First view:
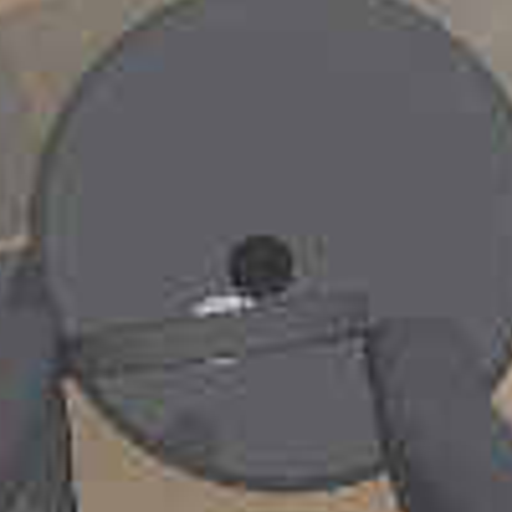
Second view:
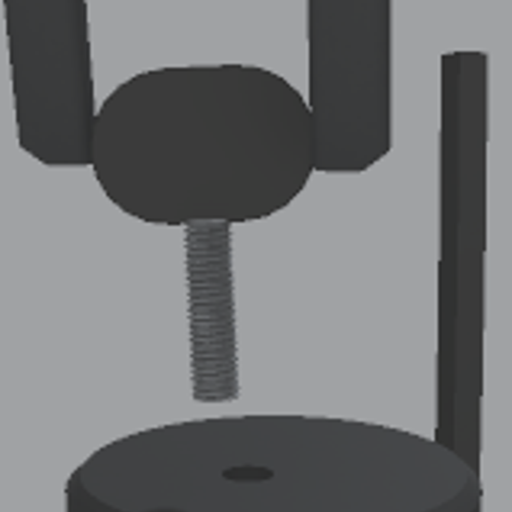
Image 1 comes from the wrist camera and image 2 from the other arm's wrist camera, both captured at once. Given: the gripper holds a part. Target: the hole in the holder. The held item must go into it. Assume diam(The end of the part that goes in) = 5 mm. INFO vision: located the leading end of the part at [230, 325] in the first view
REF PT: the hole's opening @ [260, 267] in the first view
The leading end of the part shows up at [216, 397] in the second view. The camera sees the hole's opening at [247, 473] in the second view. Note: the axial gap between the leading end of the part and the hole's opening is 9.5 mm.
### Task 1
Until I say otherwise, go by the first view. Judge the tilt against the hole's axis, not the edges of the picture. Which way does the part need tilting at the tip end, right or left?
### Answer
Left
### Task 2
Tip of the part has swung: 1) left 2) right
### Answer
2
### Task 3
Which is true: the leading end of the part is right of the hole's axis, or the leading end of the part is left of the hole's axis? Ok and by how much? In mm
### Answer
3 mm left
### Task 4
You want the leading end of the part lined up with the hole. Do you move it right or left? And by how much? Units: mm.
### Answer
3 mm right
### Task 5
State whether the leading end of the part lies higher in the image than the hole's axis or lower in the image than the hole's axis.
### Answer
Lower
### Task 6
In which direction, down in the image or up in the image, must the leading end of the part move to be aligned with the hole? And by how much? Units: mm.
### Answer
5 mm up
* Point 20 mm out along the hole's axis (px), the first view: [262, 271]
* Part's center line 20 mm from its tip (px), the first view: [217, 333]
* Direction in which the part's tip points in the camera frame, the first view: [0.04, 0.02, 1.00]
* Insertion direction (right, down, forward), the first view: [0.00, 0.00, 1.00]
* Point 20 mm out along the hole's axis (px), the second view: [247, 288]
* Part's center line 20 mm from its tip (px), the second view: [206, 201]
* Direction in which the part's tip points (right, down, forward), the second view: [0.04, 0.93, 0.36]
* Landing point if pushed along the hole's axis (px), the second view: [217, 486]
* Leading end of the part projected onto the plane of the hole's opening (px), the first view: [231, 320]
